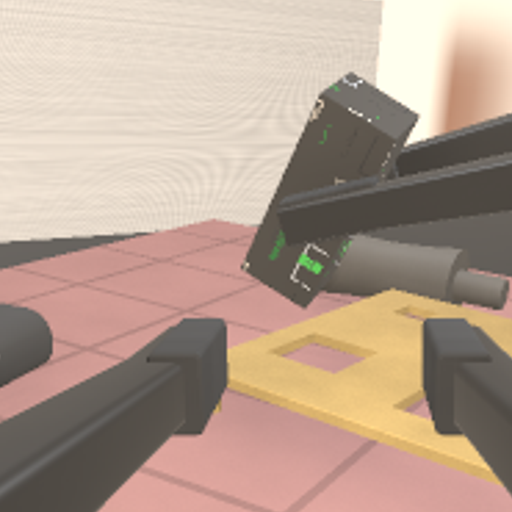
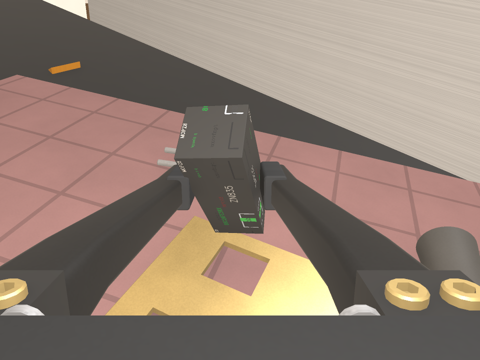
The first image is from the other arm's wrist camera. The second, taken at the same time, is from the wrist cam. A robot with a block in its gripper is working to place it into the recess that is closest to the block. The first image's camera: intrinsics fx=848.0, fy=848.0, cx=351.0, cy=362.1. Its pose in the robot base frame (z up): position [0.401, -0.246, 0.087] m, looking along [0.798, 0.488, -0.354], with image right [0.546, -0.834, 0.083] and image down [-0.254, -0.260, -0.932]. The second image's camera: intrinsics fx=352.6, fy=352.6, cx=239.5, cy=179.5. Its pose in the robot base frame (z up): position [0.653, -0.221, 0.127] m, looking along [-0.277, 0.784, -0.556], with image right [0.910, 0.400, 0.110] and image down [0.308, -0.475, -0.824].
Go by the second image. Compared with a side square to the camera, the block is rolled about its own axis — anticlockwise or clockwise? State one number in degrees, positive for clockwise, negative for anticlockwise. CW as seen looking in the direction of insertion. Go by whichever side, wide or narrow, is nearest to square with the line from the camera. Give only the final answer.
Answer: 23
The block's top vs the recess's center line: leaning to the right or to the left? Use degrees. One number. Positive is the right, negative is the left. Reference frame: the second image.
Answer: -13
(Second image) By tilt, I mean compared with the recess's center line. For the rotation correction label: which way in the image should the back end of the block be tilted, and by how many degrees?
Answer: Right, 13°
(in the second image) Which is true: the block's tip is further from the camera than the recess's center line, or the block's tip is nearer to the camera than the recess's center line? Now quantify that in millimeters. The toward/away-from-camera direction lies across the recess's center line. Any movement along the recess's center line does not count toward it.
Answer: Further, 13.2 mm
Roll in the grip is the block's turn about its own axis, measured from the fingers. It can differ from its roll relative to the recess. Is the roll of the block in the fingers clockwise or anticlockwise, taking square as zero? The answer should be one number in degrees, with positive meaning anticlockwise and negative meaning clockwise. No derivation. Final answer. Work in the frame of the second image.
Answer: -6
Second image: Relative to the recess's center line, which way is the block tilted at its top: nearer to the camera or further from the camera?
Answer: Nearer
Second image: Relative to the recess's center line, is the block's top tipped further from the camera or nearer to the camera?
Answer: Nearer
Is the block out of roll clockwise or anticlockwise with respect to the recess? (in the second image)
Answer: Anticlockwise
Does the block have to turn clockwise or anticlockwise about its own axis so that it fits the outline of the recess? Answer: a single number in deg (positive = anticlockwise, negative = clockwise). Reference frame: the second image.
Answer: -17
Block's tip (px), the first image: (287, 273)
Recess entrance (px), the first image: (323, 352)
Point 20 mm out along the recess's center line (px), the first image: (328, 292)
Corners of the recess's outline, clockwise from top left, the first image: (266, 351), (314, 332), (379, 352), (334, 373)
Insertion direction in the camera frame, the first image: [-0.08, 0.93, 0.35]
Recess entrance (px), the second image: (236, 266)
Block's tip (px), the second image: (241, 211)
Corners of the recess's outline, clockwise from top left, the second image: (224, 241), (270, 259), (251, 296), (200, 274)
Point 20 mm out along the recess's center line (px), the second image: (241, 237)
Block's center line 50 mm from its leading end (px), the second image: (219, 150)
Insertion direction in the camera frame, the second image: [-0.11, 0.82, 0.56]
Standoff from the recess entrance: 24.7 mm
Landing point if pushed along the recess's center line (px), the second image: (236, 247)
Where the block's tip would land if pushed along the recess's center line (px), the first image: (283, 346)
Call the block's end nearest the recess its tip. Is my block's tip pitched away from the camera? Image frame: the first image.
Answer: Yes.
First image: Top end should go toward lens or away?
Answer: away
